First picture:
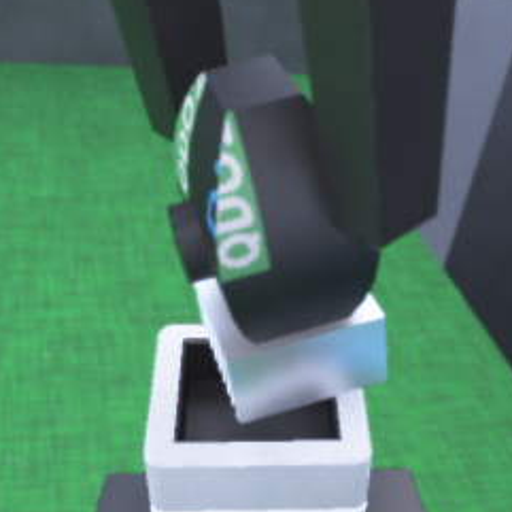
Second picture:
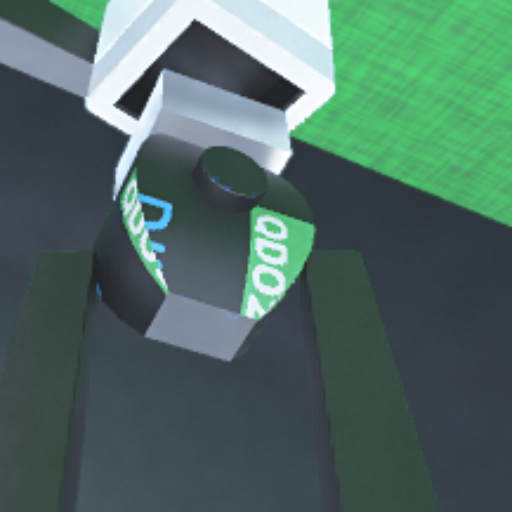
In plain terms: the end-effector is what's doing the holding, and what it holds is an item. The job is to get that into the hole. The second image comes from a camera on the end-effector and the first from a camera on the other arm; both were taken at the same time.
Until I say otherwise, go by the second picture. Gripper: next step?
Swing the item's back end 3° left and 7° to the far side, pivoting on its leading end. Roll it 15° clockwise, as seen from its back end. Shift the item 0.8 mm right and 4.7 mm to the near side. Then slide it straight in.
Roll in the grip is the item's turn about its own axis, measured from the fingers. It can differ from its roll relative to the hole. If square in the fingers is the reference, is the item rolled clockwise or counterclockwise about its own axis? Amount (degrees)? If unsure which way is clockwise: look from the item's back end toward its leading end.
23° clockwise
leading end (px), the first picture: (291, 357)
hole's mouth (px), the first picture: (256, 385)
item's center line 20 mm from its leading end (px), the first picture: (271, 218)
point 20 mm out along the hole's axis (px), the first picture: (254, 246)
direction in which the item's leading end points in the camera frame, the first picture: [0.14, 0.75, 0.65]
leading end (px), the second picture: (199, 137)
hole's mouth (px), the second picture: (207, 98)
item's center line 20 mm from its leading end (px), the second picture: (199, 233)
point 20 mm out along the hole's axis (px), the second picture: (200, 204)
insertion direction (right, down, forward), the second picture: [0.07, -0.67, 0.74]
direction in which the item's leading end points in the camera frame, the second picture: [0.02, -0.58, 0.82]
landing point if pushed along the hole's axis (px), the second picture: (200, 124)
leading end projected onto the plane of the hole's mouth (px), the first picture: (291, 374)
